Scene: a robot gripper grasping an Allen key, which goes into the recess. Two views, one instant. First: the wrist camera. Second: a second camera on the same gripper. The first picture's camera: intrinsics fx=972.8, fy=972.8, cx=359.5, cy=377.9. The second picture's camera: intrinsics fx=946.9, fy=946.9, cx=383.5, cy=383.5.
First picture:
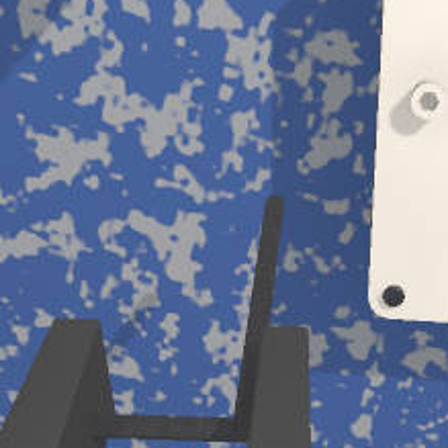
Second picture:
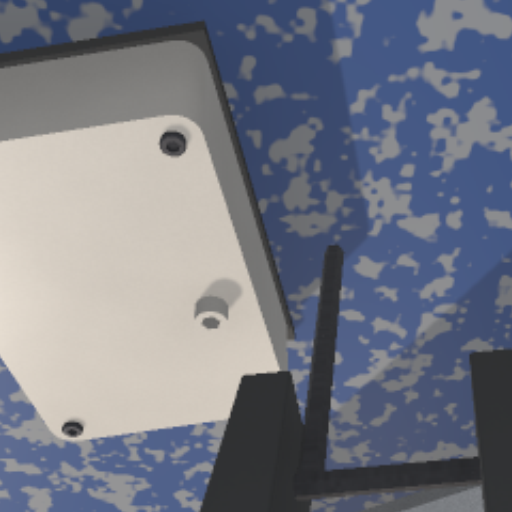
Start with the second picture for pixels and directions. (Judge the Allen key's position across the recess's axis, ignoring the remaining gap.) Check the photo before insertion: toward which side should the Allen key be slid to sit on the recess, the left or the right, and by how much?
The left, 24.3 mm
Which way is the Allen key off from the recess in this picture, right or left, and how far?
Right, 24.3 mm
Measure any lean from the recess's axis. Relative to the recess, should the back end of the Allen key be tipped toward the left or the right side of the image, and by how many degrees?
Toward the right side, 6.6 degrees
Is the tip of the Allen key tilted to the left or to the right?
The tip is tilted to the right.
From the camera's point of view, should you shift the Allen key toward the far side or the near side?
The far side
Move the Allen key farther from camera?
Yes
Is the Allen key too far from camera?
No
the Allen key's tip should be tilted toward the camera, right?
yes
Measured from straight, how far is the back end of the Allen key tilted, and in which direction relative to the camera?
14.3°, toward the camera
